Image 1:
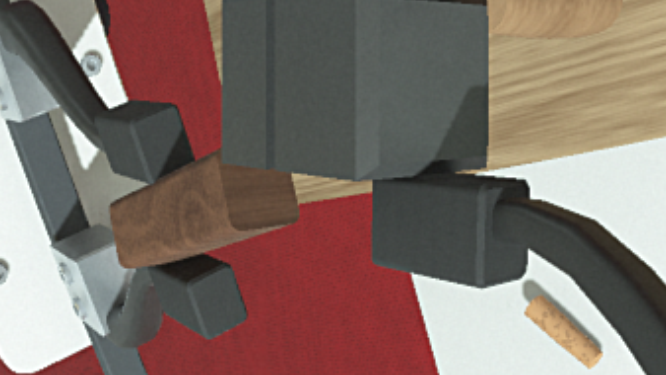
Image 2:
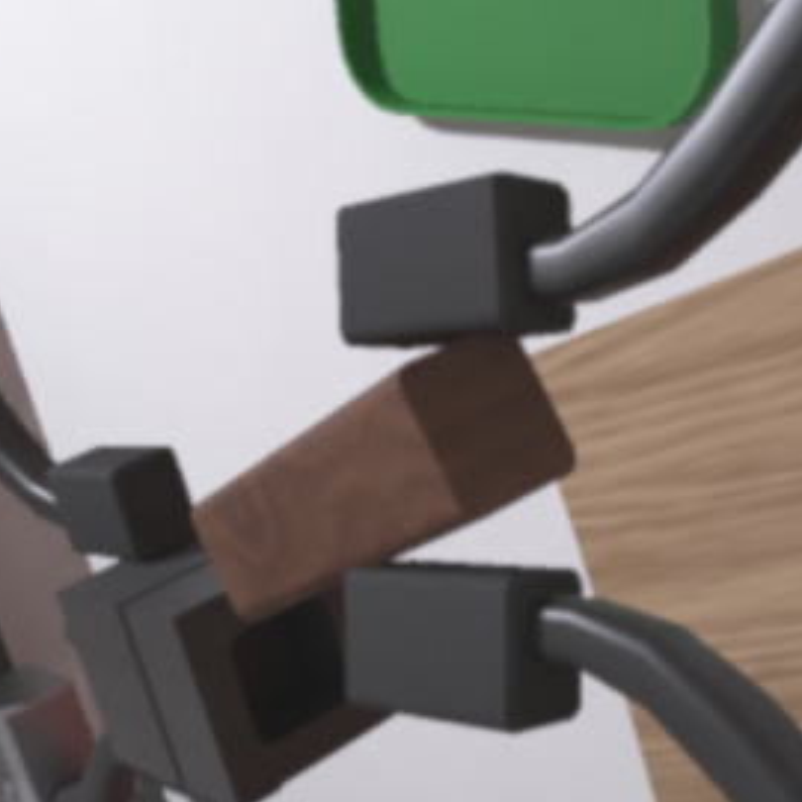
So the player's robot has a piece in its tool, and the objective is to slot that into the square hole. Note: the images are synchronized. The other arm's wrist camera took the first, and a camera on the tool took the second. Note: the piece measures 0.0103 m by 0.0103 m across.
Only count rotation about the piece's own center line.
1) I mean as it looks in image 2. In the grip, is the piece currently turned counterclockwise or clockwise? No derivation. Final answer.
Counterclockwise
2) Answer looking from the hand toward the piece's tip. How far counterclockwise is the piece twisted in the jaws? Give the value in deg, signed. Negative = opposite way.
19
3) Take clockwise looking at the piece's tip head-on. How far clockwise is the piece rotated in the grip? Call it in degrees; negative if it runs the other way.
19
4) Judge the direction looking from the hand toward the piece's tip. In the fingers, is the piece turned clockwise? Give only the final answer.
No
